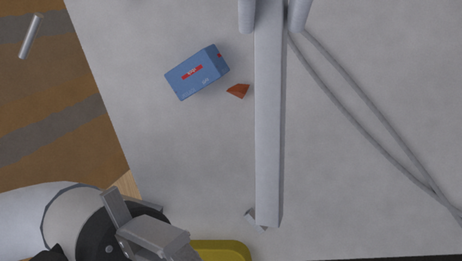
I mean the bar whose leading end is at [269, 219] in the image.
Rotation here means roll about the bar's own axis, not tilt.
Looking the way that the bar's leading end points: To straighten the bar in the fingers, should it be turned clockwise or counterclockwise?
counterclockwise
